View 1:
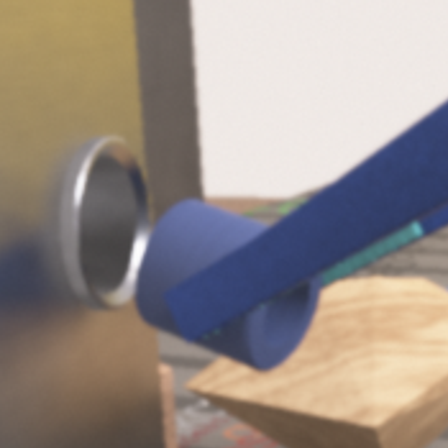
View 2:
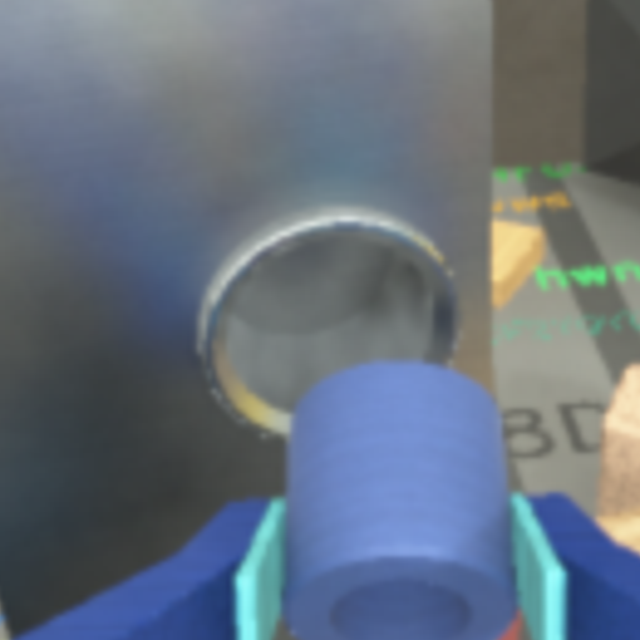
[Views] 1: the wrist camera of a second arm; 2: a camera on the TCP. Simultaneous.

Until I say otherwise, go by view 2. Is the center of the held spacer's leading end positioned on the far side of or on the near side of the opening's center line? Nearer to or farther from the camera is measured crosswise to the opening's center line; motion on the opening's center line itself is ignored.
Far side
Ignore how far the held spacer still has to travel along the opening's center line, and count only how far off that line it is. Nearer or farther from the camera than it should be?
farther
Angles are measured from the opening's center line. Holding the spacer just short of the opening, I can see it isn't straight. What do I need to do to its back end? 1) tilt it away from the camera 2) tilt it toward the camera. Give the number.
2
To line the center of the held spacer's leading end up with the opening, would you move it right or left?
Left
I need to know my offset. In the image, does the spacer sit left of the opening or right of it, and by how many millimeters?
Right of it, 2.7 mm
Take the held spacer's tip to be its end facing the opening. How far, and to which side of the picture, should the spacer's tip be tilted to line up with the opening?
16.7° to the left
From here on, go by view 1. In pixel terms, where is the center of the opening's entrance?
(117, 224)
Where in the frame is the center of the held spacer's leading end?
(176, 264)
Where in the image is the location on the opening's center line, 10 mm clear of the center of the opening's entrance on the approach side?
(164, 225)
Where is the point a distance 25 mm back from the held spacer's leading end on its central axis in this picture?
(281, 305)
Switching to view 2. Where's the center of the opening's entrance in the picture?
(335, 339)
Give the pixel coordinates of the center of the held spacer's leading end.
(395, 431)
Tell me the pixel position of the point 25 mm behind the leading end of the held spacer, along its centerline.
(400, 606)
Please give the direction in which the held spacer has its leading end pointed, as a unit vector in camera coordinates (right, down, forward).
[-0.02, -0.74, 0.67]
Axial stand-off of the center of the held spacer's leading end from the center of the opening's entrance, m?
0.0098 m
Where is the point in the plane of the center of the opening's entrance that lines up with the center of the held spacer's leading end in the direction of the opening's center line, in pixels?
(377, 388)
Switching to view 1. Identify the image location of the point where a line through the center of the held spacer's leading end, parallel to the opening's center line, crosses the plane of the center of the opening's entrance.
(131, 263)
